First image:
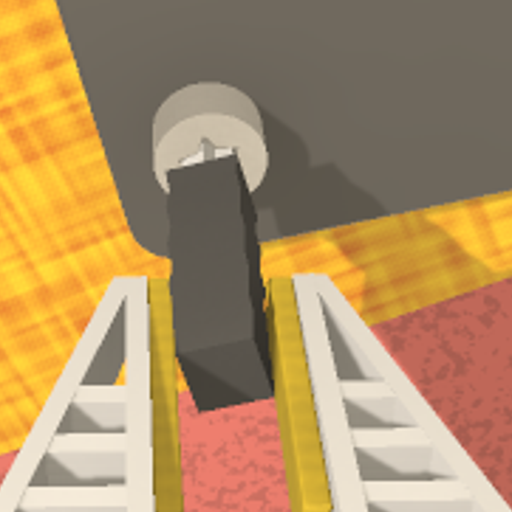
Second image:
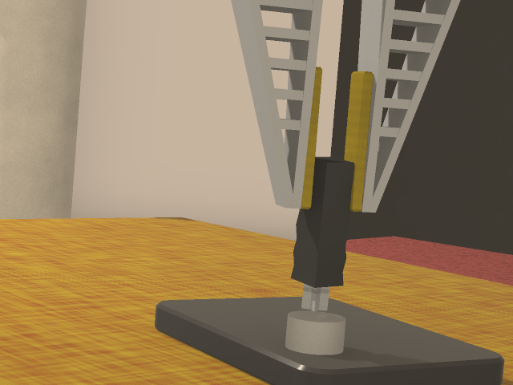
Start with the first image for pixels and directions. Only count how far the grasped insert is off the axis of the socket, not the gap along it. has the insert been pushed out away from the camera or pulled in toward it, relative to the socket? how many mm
pulled in toward the camera, 1.3 mm
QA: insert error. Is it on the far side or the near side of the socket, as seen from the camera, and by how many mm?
Near side, 1.3 mm
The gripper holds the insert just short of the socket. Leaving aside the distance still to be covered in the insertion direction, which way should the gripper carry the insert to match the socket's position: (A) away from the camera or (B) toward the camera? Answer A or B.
A
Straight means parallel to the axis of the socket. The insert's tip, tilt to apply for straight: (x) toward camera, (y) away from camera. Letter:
y
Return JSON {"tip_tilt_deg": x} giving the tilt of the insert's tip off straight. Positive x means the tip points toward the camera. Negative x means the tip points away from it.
{"tip_tilt_deg": 4}
